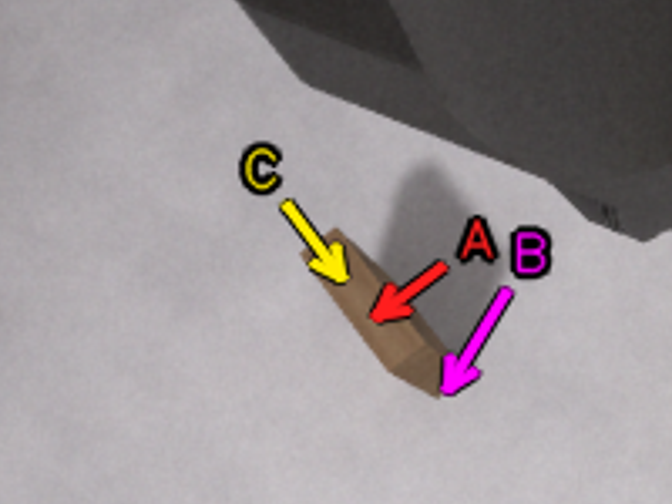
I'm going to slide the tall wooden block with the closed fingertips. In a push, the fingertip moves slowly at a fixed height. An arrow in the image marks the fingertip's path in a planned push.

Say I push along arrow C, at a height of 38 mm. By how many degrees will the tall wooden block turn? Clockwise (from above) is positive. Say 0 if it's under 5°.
0
